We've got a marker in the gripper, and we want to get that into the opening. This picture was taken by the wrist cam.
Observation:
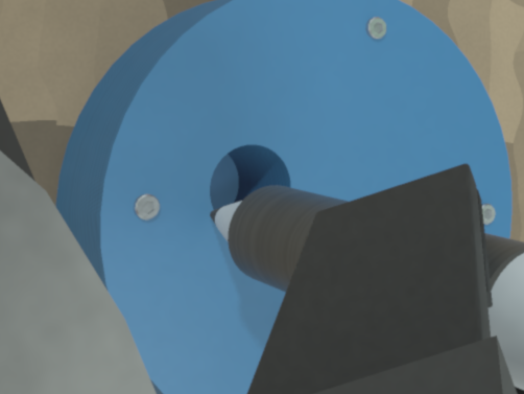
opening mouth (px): (251, 188)
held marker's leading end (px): (213, 214)
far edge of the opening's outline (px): (290, 194)
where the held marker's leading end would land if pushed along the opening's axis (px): (209, 213)

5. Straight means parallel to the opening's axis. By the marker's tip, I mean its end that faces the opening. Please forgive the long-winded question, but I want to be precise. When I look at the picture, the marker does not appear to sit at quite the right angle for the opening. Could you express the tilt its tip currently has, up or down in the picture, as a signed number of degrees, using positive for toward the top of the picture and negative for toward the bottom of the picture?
+4°

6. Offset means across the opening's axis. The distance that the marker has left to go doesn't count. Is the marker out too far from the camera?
No

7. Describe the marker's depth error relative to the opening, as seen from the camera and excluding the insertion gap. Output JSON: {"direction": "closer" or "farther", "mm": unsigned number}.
{"direction": "closer", "mm": 7.4}

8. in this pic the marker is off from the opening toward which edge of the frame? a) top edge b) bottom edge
b

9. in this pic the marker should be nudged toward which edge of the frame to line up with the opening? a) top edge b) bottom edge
a

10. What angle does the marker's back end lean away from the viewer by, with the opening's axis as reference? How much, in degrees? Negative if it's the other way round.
1
